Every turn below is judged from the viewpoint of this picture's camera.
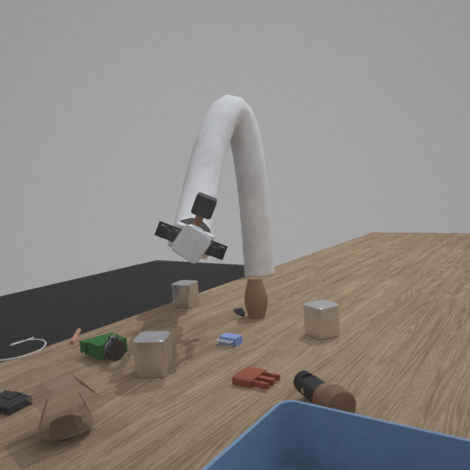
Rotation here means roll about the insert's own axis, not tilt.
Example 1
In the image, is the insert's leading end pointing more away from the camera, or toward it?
toward
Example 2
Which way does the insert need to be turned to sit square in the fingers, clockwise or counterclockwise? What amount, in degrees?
counterclockwise, 14 degrees
